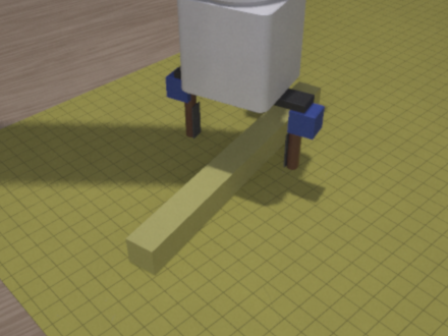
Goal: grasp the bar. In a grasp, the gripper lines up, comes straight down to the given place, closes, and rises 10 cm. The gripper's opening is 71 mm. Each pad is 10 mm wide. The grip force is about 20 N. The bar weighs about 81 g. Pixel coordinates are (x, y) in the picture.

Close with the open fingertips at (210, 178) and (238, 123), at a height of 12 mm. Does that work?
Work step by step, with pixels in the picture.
Way in: a finger hits the bar at (216, 171).
Answer: No.
